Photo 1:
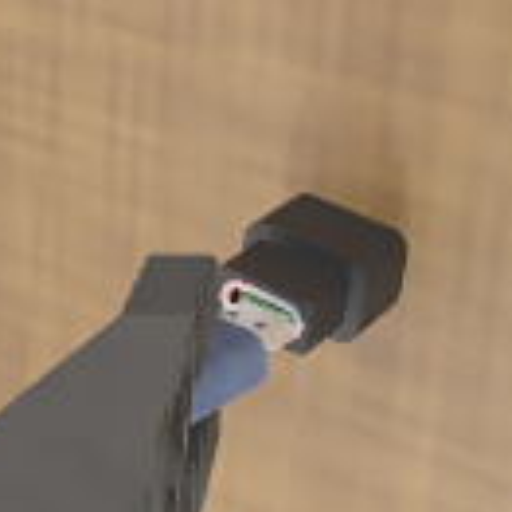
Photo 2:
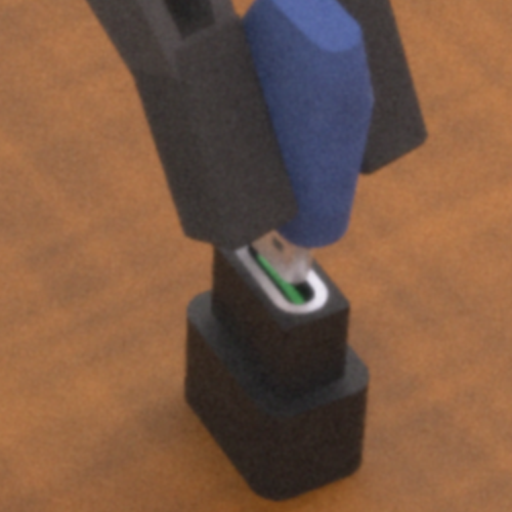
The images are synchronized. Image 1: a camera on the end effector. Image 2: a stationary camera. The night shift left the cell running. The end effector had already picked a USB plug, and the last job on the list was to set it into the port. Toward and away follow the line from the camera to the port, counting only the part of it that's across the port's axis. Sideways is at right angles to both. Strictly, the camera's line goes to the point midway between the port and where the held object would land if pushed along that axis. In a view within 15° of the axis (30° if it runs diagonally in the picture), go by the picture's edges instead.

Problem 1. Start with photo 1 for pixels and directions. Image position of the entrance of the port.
(261, 310)
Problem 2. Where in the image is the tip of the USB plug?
(267, 319)
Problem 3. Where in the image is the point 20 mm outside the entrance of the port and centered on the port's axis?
(147, 393)
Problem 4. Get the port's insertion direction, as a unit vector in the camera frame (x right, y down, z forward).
[0.47, -0.18, 0.86]
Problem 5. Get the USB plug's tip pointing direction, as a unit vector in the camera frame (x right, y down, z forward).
[0.59, -0.15, 0.80]
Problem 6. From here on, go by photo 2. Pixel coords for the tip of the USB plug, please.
(272, 249)
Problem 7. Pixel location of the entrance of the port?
(281, 271)
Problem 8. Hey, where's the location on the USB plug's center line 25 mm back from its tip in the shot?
(309, 34)
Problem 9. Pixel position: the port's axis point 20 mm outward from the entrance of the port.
(292, 80)
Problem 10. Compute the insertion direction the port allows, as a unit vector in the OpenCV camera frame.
[0.03, 0.67, 0.74]
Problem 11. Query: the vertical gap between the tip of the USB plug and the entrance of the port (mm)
1 mm
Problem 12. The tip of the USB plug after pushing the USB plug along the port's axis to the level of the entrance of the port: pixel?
(271, 260)
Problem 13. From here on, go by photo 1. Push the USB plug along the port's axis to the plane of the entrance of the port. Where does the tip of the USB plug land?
(273, 315)
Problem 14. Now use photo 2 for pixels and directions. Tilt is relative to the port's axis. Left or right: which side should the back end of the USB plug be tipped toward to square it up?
Left
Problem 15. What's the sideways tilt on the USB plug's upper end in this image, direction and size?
Right, 4°
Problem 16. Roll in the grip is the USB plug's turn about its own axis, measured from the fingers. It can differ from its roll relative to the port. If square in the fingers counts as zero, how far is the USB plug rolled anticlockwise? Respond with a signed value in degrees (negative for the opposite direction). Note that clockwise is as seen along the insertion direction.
-3
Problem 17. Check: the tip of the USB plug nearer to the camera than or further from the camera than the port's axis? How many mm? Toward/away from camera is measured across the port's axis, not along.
further, 1 mm
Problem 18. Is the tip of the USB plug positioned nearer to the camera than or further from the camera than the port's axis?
further
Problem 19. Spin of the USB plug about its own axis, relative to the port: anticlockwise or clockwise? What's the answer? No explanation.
anticlockwise
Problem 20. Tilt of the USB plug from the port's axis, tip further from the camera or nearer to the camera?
further
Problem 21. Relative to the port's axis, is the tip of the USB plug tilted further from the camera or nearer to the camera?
further
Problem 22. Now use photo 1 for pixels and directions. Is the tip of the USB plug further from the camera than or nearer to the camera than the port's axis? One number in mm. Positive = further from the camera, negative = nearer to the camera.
-1
